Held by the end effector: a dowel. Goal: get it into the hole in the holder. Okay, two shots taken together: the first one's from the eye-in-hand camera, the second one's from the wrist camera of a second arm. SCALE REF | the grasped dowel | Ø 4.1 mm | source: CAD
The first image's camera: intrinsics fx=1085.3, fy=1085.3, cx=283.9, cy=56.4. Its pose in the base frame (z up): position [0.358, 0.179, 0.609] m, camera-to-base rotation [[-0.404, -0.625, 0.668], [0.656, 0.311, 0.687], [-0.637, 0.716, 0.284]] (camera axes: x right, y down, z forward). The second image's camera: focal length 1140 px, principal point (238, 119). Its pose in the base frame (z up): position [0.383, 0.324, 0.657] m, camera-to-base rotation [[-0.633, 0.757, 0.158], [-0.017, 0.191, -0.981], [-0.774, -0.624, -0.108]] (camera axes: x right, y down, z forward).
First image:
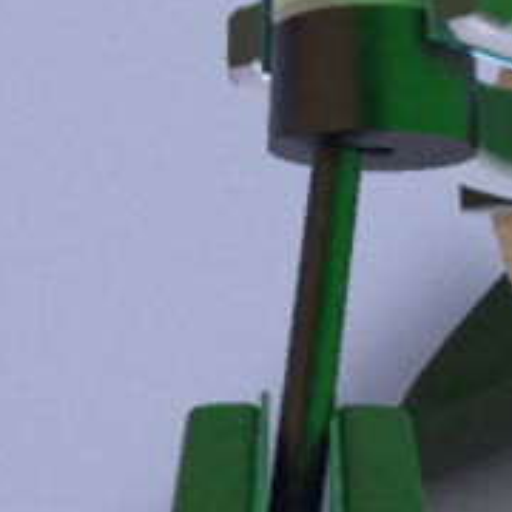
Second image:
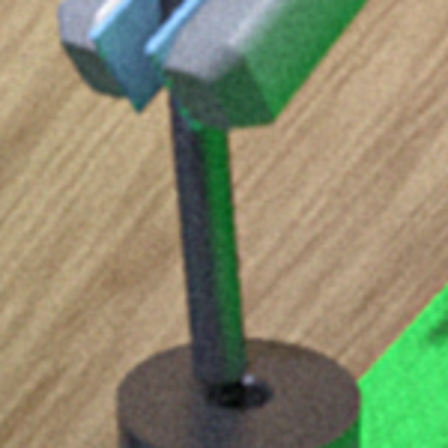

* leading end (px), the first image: (338, 153)
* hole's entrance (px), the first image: (371, 152)
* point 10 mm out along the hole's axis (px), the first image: (369, 274)
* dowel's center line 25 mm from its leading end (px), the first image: (299, 472)
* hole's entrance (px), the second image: (238, 393)
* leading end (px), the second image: (220, 370)
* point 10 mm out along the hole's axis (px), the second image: (238, 262)
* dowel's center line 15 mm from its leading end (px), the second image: (203, 173)
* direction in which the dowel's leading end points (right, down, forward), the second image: [0.08, 0.97, 0.21]
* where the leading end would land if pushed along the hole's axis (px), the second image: (220, 374)
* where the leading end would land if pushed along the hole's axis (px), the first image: (338, 148)
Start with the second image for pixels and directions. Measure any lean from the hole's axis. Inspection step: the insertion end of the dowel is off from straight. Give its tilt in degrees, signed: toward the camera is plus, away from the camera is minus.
4°
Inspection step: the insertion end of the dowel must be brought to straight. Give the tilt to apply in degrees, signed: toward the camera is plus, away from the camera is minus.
-4°
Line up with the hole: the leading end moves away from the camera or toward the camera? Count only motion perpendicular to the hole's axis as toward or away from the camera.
toward
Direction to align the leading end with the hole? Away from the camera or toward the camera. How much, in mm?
toward, 2.7 mm
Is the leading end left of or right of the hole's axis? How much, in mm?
left, 1.4 mm
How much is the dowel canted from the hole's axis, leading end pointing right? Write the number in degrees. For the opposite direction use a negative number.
+4
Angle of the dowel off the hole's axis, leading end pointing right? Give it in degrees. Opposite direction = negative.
+4
